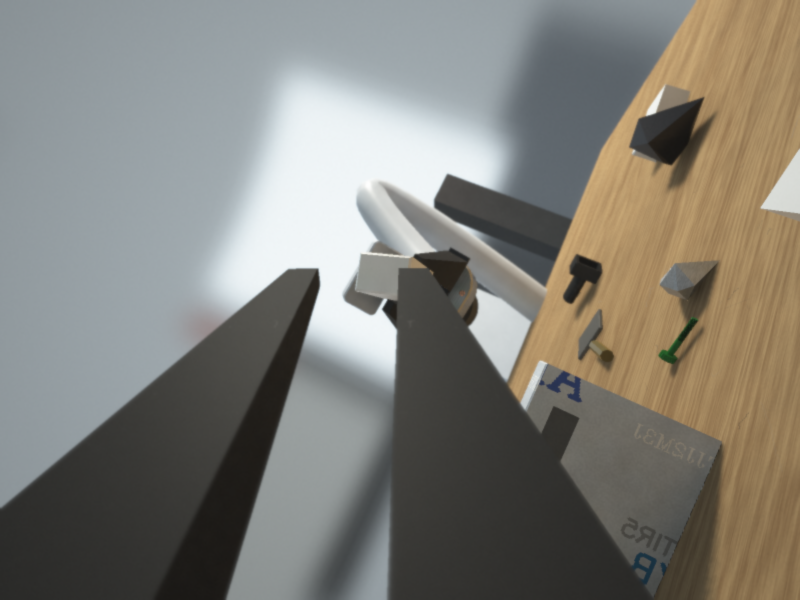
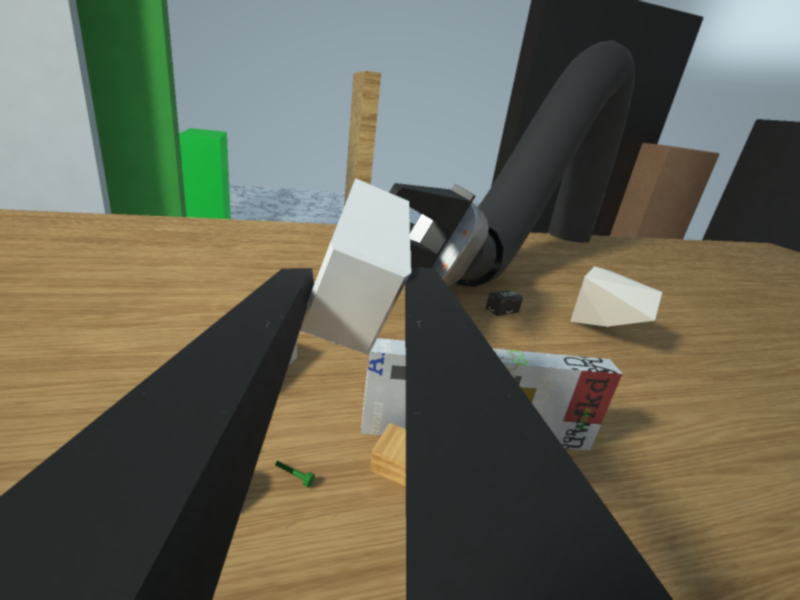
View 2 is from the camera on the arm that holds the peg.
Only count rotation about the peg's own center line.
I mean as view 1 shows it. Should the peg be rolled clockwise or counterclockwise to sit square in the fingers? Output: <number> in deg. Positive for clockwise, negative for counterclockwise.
24

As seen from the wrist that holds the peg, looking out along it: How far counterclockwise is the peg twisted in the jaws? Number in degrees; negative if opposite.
-24

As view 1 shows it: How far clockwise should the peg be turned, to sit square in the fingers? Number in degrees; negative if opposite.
24

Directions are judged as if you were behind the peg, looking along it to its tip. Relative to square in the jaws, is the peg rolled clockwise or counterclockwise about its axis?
Clockwise

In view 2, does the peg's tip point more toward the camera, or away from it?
Away
